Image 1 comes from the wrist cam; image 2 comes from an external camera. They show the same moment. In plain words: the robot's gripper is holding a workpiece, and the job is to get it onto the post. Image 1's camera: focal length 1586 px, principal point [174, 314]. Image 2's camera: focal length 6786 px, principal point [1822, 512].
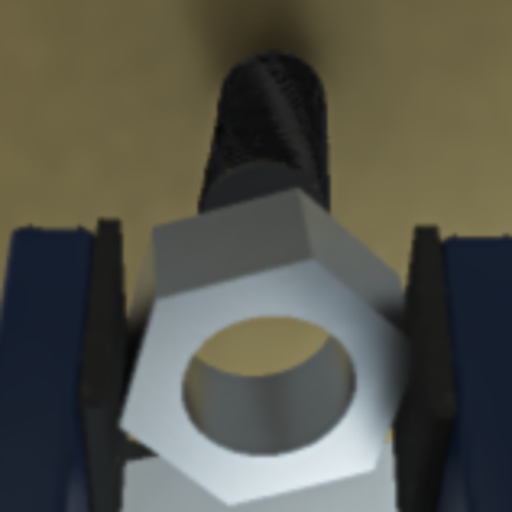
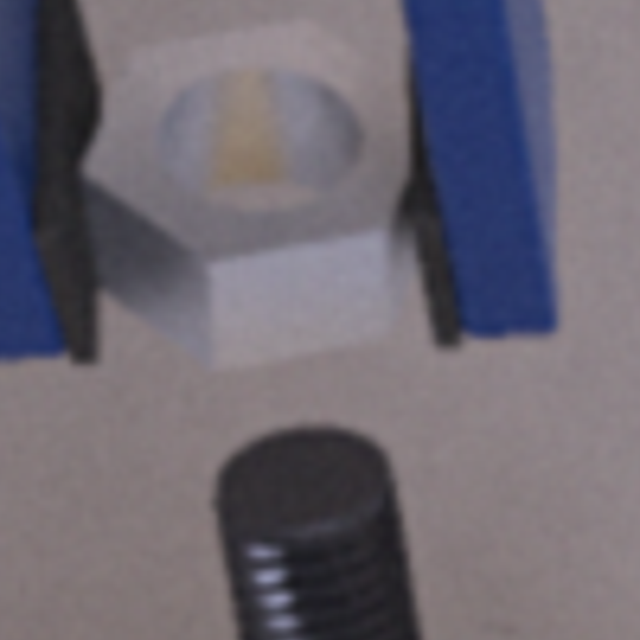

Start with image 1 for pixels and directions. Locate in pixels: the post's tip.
[263, 226]
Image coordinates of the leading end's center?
[257, 309]
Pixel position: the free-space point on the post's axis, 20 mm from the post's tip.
[255, 317]
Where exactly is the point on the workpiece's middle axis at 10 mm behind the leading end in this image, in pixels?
[268, 386]
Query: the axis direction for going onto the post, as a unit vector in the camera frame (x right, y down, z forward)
[0.08, -0.39, 0.92]
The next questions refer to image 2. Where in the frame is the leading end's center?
[263, 251]
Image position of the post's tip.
[302, 476]
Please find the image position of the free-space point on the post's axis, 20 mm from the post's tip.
[259, 228]
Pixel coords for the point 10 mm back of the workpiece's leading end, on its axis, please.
[259, 140]
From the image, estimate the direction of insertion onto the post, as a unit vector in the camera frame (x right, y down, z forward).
[0.00, 0.78, 0.62]
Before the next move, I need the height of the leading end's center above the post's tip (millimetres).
18.3
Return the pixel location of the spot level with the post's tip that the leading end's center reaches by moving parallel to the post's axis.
[303, 477]
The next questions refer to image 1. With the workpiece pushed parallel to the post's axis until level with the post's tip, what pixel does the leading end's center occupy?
[263, 227]
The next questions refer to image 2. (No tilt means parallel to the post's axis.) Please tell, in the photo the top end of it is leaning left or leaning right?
right
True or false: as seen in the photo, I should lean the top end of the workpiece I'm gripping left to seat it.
True
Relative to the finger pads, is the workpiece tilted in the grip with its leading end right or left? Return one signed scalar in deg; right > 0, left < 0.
-5
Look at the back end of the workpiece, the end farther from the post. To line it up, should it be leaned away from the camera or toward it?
Away
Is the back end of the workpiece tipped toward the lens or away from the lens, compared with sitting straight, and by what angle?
Toward the lens, 11°
